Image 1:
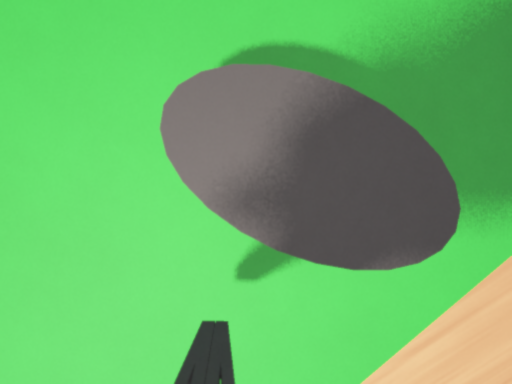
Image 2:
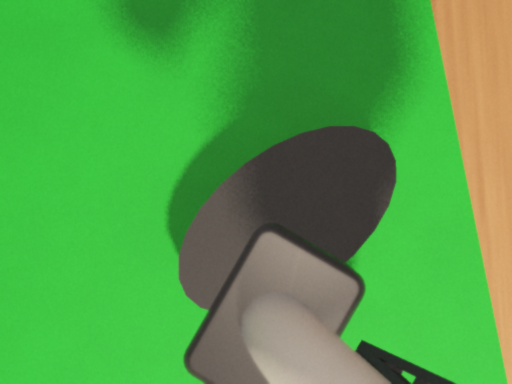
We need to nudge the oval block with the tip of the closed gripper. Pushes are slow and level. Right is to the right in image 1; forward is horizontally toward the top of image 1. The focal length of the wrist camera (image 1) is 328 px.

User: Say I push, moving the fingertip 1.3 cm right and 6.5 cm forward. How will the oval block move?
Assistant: It slides, and turns clockwise by about 35° (seen from above).

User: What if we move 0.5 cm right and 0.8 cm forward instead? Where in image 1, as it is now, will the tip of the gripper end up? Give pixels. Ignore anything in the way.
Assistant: [231, 303]

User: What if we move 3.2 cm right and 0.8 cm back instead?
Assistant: [309, 350]

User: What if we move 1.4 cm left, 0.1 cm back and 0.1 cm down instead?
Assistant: [174, 330]

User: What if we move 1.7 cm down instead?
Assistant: [219, 307]
